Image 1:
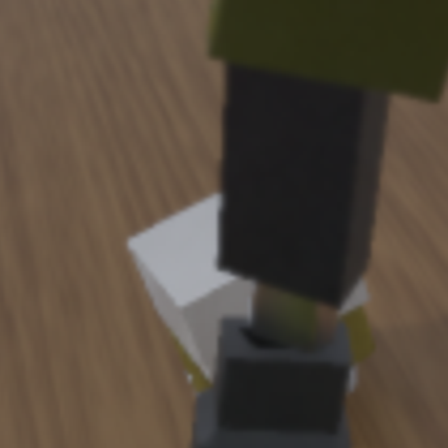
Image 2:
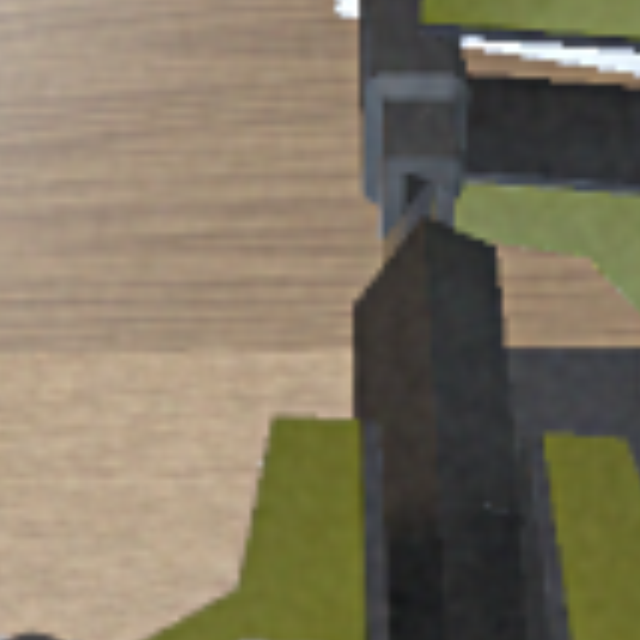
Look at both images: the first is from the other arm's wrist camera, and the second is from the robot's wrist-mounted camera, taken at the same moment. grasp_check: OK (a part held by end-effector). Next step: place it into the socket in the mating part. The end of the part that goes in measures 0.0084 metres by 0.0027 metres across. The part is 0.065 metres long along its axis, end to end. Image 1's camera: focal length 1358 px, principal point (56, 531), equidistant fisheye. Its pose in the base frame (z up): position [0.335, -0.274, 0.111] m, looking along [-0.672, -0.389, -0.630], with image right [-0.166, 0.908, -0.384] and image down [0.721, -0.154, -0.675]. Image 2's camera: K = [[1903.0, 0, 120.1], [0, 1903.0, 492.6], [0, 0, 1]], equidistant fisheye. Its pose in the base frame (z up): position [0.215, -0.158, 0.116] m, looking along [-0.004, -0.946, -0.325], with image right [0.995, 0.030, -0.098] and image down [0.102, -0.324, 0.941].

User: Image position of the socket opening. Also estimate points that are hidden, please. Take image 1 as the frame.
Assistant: (286, 339)
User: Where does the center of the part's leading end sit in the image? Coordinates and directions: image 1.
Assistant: (286, 336)
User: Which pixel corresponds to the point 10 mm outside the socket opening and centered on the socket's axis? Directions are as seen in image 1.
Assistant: (300, 248)
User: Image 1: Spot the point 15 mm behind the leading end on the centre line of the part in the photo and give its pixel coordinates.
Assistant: (299, 196)
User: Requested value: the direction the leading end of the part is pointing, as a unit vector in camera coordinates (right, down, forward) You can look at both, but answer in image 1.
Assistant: [0.04, 0.68, 0.73]
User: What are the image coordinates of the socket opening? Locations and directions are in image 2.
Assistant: (419, 213)
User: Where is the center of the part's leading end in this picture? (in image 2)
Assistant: (419, 215)
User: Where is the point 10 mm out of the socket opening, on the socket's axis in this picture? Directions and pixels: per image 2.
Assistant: (424, 290)
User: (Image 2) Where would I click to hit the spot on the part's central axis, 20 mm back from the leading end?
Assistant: (429, 387)
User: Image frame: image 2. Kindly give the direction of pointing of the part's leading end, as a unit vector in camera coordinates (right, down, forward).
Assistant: [0.07, -0.76, 0.64]
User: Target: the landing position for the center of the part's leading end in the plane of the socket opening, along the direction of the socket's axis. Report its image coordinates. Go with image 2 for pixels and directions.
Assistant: (419, 213)
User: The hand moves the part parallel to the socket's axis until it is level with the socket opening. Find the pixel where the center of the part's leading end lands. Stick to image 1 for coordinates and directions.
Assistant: (286, 339)
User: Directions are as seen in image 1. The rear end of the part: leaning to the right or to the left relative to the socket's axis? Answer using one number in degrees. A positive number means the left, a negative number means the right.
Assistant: 3
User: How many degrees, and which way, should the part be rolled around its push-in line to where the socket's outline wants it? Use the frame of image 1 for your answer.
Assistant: 28° counterclockwise.
